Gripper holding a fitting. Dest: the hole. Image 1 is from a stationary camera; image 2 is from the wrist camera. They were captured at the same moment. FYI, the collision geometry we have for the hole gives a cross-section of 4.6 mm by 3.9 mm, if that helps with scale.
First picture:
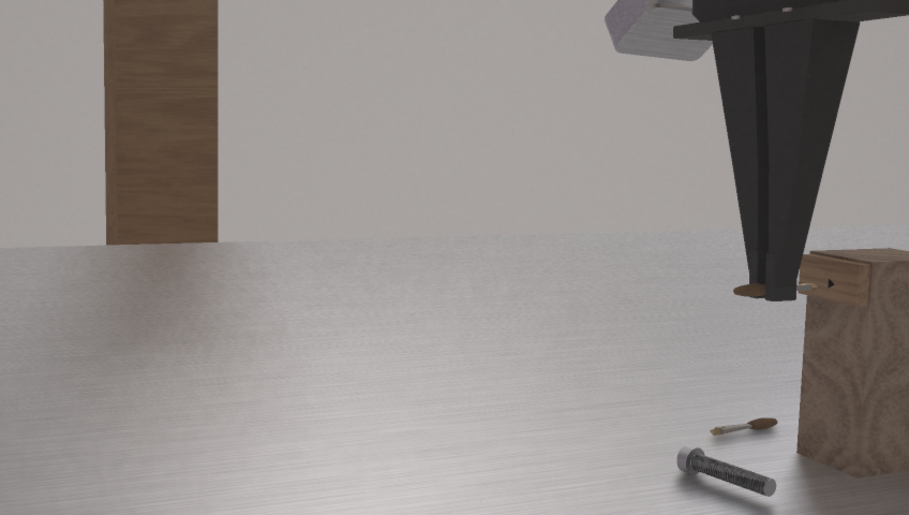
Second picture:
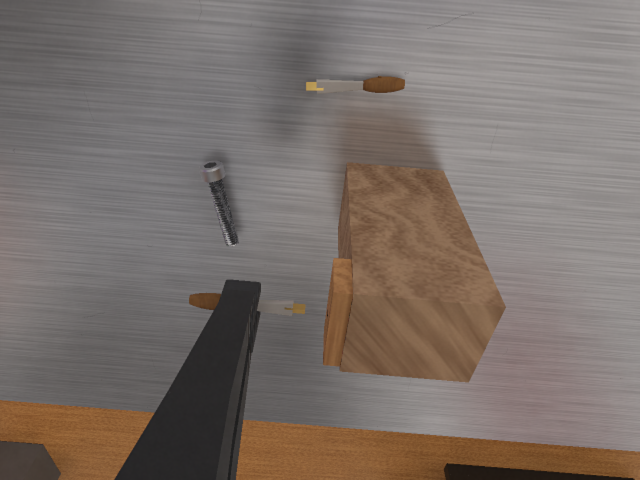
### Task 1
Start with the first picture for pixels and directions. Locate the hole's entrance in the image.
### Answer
(830, 283)
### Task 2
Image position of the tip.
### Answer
(815, 287)
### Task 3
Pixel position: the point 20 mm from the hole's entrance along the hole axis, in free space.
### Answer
(795, 285)
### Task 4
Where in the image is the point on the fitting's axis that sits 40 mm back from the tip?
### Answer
(743, 290)
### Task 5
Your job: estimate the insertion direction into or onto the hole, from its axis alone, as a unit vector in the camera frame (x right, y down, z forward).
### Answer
[0.91, -0.03, 0.41]
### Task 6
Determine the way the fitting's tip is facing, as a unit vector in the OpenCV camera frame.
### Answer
[0.91, -0.03, 0.41]
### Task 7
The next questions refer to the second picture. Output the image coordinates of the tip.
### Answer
(305, 309)
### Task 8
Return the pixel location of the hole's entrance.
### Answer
(327, 313)
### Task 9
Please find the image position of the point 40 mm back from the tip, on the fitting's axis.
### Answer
(200, 300)
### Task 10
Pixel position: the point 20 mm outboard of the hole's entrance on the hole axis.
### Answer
(274, 309)
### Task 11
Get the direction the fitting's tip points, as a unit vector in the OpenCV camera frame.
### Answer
[1.00, 0.09, 0.00]
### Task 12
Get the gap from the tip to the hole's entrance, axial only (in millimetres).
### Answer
9 mm
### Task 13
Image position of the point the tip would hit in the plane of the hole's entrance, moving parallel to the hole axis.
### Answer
(327, 311)
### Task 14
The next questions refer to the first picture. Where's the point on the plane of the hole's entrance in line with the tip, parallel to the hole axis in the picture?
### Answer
(830, 286)
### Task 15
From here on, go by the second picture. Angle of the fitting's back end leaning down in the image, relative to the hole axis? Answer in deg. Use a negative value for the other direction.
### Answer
0.0
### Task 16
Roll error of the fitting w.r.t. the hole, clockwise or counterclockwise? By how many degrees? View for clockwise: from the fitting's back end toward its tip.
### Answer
Hard to tell from this view: probably between 19.0° clockwise and 15.0° counterclockwise. A closer look or another angle would help.
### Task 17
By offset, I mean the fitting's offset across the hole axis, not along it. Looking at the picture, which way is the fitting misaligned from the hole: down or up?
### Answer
Up
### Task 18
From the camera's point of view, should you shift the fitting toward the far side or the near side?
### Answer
The near side
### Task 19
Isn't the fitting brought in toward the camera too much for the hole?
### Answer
No
